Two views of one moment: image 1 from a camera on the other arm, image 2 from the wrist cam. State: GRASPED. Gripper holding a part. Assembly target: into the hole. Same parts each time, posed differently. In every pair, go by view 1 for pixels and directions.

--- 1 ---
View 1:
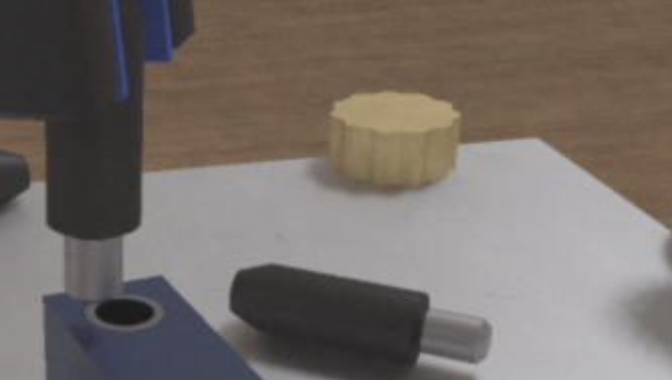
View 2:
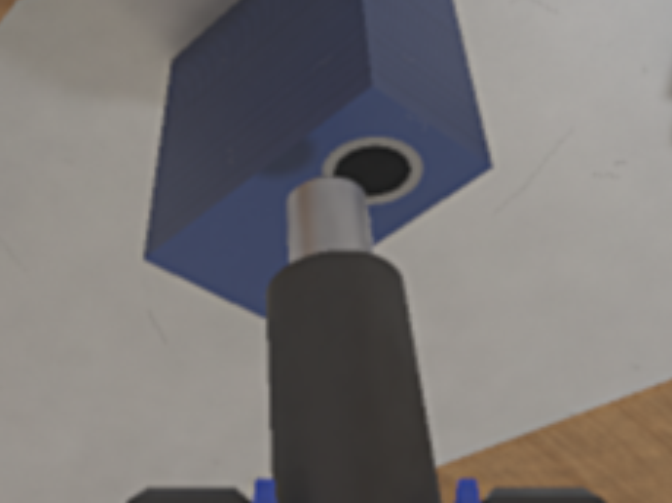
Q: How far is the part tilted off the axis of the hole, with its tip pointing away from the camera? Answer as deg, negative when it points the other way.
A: -2

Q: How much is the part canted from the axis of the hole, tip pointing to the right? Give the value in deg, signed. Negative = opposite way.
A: -1
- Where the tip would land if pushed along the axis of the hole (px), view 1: [93, 325]

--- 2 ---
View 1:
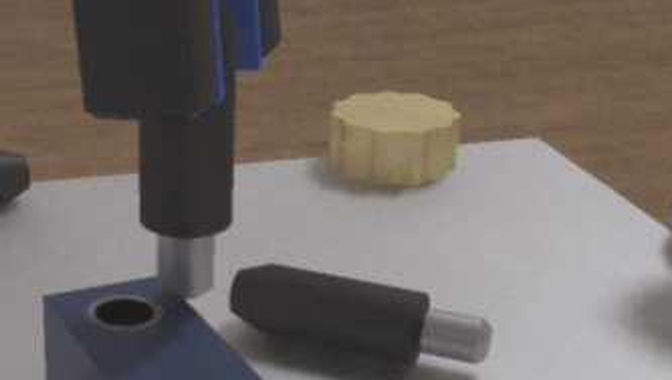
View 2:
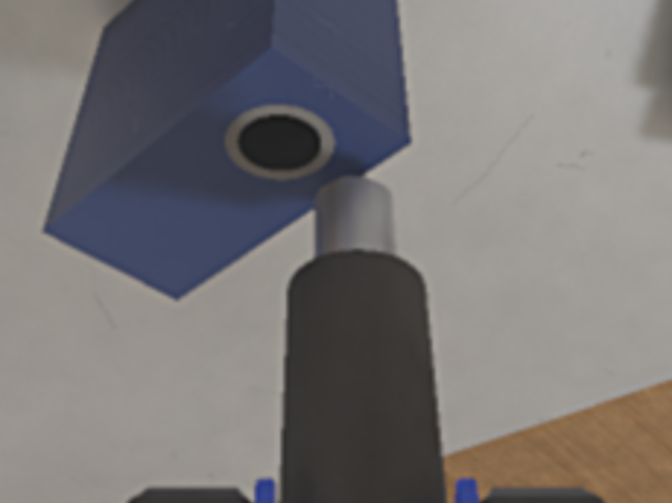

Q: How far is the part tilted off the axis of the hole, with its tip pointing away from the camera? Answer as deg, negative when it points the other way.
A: 0

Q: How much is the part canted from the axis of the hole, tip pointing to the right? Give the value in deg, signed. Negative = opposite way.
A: 0
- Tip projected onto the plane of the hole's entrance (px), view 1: [184, 298]
